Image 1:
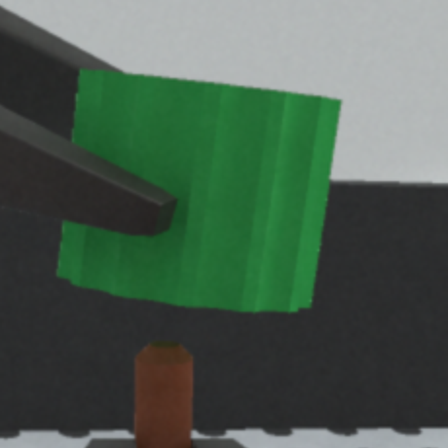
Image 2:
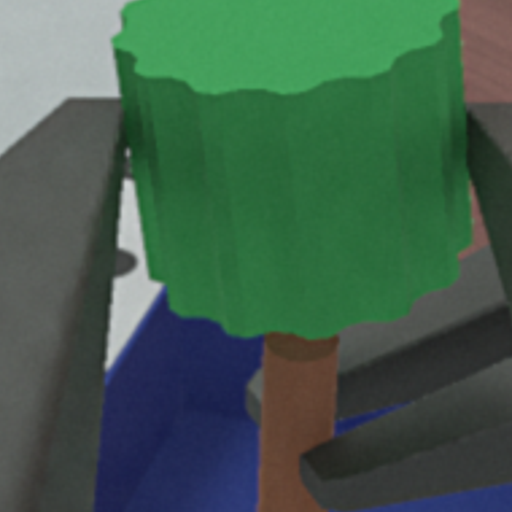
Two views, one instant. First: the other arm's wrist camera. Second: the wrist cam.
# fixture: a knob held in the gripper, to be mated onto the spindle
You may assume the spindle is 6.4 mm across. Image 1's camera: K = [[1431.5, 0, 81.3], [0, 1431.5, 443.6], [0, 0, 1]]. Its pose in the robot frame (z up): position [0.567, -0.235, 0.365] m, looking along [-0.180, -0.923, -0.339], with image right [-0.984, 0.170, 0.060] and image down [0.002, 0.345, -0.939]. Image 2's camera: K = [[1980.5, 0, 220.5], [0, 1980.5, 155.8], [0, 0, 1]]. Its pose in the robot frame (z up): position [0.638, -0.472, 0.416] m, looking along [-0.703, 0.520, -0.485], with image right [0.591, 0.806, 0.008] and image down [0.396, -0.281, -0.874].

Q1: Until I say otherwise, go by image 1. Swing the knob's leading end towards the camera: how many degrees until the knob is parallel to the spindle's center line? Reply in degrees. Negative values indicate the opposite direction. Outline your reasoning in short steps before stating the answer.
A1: If it were straight, the knob would be seen about 78° from end-on
It's seen about 83° from end-on
Its rear end leans 83 - 78 = 5° farther from the camera, so its leading end points closer to the camera
So: -5

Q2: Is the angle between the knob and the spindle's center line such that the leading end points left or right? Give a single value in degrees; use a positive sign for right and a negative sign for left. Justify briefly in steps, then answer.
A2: Leading end at [183, 289]
20 mm back along its center line: [208, 100]
If it were straight, that would be at [187, 100]
The difference has a component of 21.0 px right
At about 9.6 px/mm, that's 21.0 / 9.6 = 2.2 mm
Its rear end leans asin(2.2 / 20) = 6° that way, so its leading end points left
So: -6

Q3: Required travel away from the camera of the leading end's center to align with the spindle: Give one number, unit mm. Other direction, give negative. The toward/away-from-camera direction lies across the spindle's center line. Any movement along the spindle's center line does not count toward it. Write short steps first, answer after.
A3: Image 1: leading end at [183, 289], spindle at [164, 344]
Image 2: leading end at [308, 246], spindle at [302, 324]
Let g be the gap along the axis, d the offset away from image 1's camera, and s the offset to the right in image 1
s ≈ 1.9 mm
In image 1 it looks 6.0 mm out along the axis: 0.97 g + 0.25 d = 6.0
In image 2 it looks 0.2 mm across the axis (right is positive): -0.9 d - 0.44 s = 0.2
Solving: g = 6.5 mm, d = -1.2 mm
So: 1.2
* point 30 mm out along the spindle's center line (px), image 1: [169, 64]
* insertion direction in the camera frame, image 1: [0.00, 0.95, 0.32]
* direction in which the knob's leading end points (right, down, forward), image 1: [-0.11, 0.97, 0.23]
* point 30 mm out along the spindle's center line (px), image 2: [317, 12]
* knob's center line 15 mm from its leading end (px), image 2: [291, 88]
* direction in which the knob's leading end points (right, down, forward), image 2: [0.11, 0.87, 0.48]
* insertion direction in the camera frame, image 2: [-0.02, 0.84, 0.54]
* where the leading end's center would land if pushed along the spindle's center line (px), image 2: [305, 308]
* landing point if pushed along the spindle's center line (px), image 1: [182, 347]

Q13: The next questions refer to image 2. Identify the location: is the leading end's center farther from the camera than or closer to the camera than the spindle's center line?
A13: farther

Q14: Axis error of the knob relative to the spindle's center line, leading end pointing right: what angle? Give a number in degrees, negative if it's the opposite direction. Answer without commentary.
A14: 8

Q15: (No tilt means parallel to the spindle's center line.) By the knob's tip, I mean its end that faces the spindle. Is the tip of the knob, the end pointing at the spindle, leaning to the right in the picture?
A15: Yes
